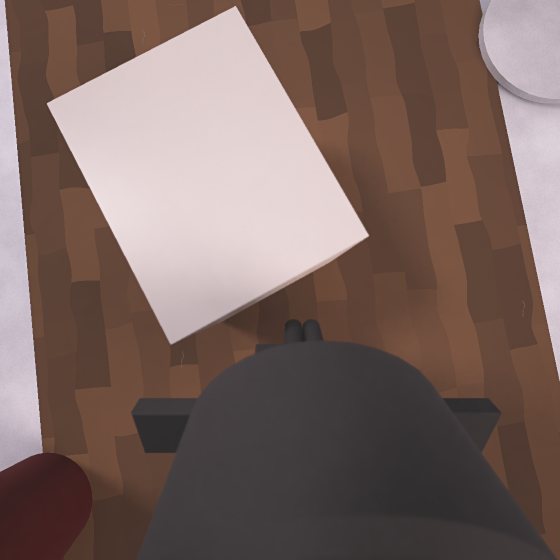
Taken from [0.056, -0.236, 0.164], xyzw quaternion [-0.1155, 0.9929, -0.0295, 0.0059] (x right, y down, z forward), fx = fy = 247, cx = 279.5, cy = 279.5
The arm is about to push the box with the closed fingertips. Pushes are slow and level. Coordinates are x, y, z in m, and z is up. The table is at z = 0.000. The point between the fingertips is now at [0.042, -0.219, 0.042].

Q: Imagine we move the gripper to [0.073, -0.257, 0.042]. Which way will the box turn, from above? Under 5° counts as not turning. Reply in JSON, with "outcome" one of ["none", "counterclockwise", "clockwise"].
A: {"outcome": "none"}

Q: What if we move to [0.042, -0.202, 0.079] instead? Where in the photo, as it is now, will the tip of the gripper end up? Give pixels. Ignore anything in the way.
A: [299, 403]

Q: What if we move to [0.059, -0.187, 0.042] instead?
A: [253, 393]

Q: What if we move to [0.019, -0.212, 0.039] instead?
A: [344, 359]

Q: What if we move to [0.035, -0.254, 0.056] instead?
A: [337, 266]

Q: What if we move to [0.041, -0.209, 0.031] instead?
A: [297, 350]

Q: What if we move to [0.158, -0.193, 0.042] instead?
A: [58, 333]
